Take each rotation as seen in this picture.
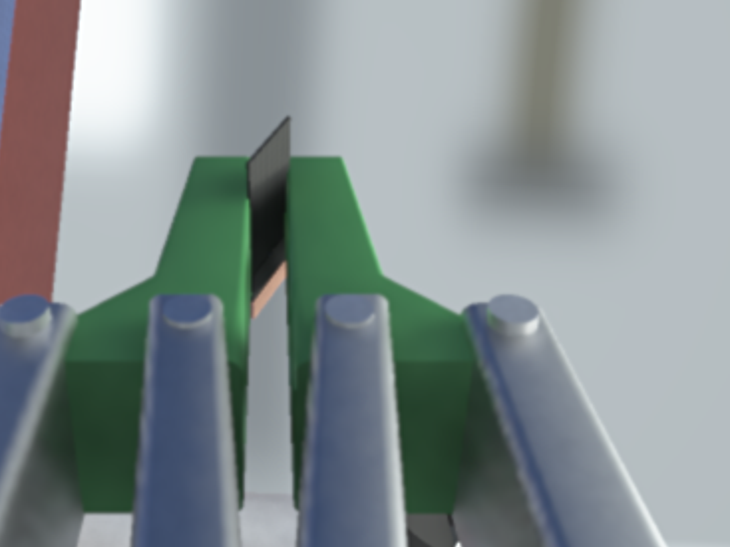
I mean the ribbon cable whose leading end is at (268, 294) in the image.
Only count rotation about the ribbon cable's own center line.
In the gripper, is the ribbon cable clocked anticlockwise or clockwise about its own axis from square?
clockwise
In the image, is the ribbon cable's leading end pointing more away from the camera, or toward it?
away
